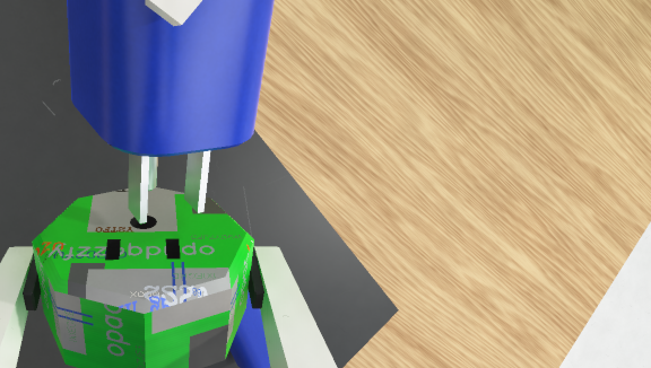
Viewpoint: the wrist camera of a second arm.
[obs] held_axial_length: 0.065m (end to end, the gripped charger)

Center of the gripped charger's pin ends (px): (156, 199)
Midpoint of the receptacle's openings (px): (143, 235)
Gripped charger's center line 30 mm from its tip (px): (163, 53)
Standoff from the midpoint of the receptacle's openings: 9.1 mm
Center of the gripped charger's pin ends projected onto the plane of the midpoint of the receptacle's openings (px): (156, 235)
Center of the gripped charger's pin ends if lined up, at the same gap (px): (142, 199)
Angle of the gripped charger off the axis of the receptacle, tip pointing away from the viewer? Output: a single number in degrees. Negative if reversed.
0
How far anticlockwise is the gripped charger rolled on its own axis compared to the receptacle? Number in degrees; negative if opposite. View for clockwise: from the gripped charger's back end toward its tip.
23
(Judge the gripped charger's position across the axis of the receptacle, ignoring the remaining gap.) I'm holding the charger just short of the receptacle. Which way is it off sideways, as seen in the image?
Right.
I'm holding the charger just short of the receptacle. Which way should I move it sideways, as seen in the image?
Left.
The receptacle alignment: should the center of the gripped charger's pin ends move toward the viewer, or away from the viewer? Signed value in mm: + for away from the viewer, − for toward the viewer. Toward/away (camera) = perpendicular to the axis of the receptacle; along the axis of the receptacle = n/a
0.0
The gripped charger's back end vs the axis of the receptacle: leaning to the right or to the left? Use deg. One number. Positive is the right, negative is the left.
3
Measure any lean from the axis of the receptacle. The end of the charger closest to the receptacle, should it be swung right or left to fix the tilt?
It should be swung right.
